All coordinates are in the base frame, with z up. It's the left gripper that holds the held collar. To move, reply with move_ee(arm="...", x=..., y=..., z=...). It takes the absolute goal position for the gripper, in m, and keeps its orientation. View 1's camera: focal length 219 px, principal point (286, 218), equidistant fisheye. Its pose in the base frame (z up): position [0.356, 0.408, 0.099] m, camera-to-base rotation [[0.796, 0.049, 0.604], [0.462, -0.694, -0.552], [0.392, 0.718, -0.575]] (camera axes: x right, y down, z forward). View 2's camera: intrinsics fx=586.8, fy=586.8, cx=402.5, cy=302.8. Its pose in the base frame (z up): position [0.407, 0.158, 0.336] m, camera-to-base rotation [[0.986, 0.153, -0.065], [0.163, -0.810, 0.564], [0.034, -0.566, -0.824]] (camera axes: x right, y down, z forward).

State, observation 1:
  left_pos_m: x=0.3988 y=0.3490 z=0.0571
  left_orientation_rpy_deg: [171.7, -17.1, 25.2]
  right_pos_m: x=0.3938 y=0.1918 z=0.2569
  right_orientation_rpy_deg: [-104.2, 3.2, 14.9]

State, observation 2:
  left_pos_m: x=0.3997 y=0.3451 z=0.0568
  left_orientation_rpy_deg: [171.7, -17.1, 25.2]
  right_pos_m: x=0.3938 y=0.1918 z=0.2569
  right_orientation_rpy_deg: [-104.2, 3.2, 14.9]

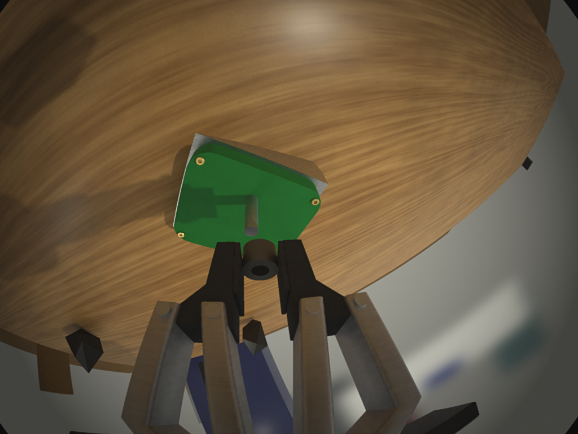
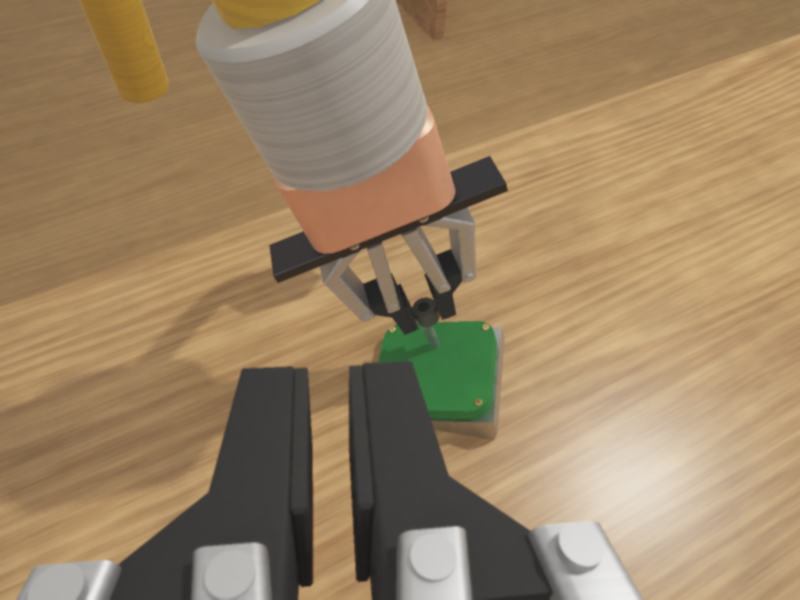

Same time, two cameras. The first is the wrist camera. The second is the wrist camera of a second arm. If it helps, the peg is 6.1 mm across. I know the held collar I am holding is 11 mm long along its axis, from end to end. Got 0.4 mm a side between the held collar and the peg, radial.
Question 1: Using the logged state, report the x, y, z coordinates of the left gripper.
x=0.3997 y=0.3451 z=0.0568
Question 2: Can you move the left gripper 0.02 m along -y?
move_ee(arm="left", x=0.3997, y=0.3251, z=0.0568)
